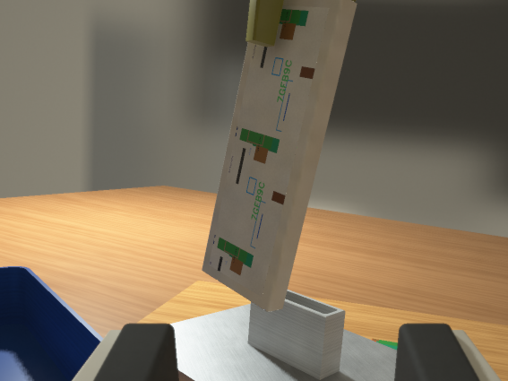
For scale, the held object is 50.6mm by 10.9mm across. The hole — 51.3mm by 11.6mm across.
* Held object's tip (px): (240, 288)
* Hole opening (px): (296, 298)
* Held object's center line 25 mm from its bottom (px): (250, 240)
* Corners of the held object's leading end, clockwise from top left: (200, 269), (216, 268), (284, 309), (267, 312)
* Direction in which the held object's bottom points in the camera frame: [-0.22, 0.95, 0.21]
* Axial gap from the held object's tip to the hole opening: 14.3 mm
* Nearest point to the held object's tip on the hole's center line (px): (298, 274)
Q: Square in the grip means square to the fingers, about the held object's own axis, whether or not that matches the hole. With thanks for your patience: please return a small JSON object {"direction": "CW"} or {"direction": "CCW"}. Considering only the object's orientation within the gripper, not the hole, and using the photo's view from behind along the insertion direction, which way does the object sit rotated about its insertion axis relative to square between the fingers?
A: {"direction": "CCW"}
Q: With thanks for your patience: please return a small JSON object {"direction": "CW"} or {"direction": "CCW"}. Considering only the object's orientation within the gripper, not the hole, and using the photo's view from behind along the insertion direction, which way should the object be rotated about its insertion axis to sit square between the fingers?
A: {"direction": "CW"}
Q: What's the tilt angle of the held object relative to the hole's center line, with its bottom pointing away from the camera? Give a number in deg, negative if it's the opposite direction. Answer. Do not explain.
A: +3
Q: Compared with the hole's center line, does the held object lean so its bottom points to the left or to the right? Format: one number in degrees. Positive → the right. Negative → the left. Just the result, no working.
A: -8
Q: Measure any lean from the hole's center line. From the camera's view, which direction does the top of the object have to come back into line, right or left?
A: Left
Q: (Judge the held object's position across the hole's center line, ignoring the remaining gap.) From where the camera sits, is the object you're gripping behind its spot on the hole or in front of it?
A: In front
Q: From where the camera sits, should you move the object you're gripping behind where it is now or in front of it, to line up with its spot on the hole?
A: Behind
